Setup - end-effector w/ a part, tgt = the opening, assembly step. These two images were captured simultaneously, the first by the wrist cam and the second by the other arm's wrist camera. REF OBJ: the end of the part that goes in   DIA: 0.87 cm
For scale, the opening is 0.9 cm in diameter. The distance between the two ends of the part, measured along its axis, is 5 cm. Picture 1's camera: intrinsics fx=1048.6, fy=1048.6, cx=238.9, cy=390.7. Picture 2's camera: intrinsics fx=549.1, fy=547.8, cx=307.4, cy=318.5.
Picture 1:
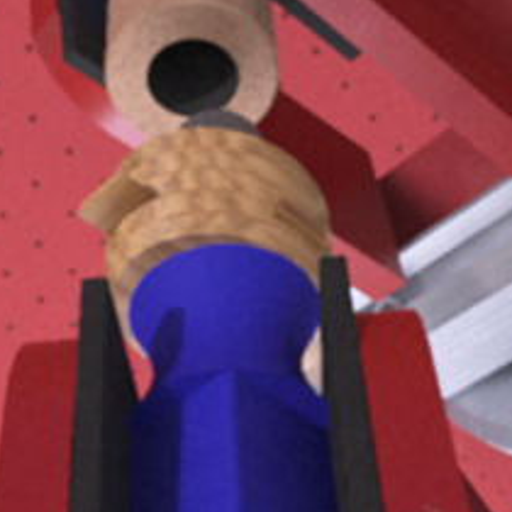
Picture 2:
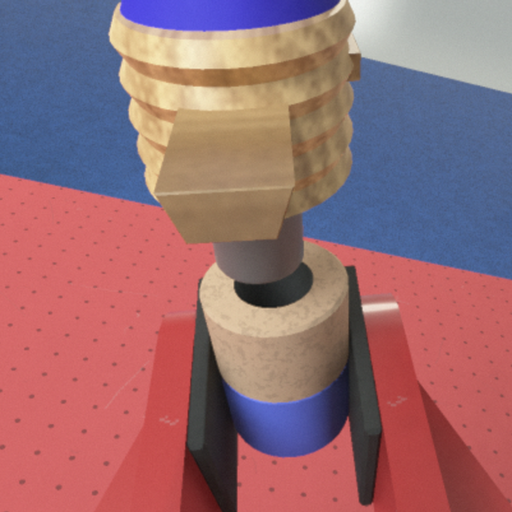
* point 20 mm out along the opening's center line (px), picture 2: (249, 105)
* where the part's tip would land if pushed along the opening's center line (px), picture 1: (215, 105)
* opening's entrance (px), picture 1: (192, 79)
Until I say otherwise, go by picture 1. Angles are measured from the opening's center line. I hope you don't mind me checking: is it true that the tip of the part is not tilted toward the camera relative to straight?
Yes
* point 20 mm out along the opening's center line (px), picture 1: (197, 223)
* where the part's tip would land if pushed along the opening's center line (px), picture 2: (267, 303)
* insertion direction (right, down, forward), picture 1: [-0.05, -0.79, 0.61]
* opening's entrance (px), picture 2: (273, 280)
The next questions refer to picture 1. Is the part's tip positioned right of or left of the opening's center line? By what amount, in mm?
right, 2 mm
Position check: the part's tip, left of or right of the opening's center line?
right
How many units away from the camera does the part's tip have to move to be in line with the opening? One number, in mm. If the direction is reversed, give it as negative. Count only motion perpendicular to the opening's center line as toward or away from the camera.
-3
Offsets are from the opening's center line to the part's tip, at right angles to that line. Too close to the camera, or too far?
Too far.
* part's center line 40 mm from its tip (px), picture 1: (233, 492)
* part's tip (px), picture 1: (217, 146)
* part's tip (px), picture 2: (260, 257)
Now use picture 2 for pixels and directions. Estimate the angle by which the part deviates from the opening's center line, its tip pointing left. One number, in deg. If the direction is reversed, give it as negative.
2.0
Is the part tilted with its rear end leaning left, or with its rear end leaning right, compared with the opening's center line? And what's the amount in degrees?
right, 2.0°
